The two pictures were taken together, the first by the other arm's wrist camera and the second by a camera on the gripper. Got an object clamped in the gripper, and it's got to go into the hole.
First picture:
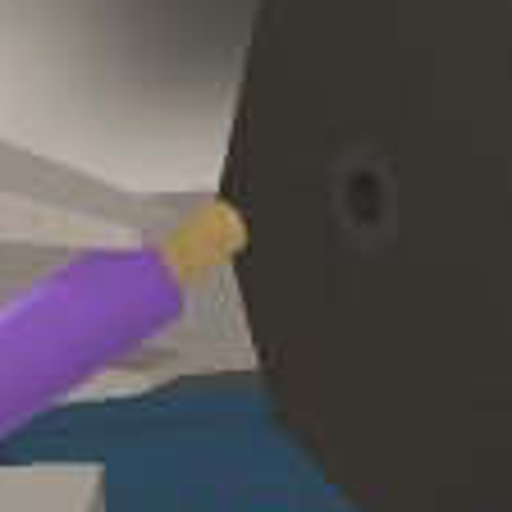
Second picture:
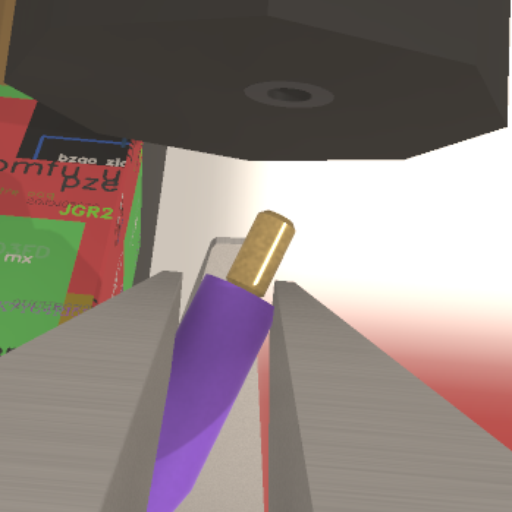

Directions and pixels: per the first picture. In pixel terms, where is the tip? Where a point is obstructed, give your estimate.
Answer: x=234, y=220

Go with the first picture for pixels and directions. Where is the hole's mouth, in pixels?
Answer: x=364, y=198

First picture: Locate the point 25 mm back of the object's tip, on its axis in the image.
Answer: x=36, y=348

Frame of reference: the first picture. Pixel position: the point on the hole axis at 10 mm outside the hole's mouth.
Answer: x=287, y=211

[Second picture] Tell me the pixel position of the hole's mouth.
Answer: x=289, y=94

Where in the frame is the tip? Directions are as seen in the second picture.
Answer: x=279, y=216

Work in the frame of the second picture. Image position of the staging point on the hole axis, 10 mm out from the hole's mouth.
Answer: x=283, y=167

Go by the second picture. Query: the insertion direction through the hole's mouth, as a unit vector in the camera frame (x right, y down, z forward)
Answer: [0.08, -0.97, 0.24]

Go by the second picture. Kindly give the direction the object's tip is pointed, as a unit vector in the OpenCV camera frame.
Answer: [0.45, -0.87, 0.22]

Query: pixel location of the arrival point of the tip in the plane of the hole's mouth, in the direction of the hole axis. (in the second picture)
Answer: x=289, y=94

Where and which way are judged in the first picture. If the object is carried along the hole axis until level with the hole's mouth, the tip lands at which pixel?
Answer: x=365, y=198

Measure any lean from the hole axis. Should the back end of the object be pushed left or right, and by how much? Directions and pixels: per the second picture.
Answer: Right, 22°
